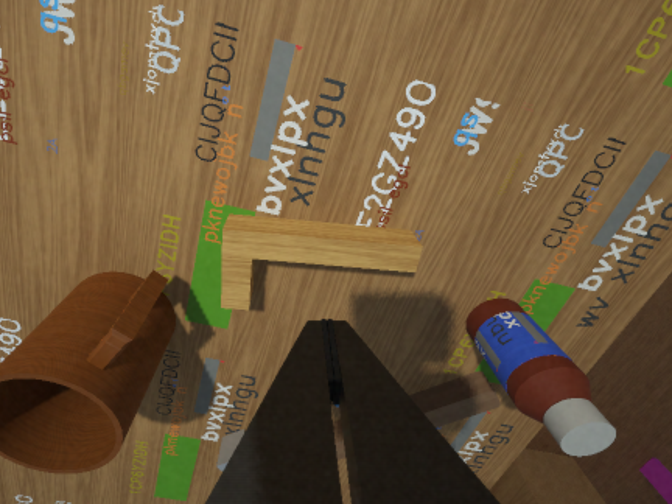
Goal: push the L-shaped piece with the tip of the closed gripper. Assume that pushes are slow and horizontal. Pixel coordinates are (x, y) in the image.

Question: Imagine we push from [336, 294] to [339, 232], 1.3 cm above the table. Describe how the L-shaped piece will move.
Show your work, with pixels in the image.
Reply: In the image, it goes mostly up.
The center of mass is at [299, 250].
The push's line passes right of the center of mass.
Pushing up, right of the center of mass, turns it counterclockwise.
Answer: It slides, and turns counterclockwise by about 20° (seen from above).
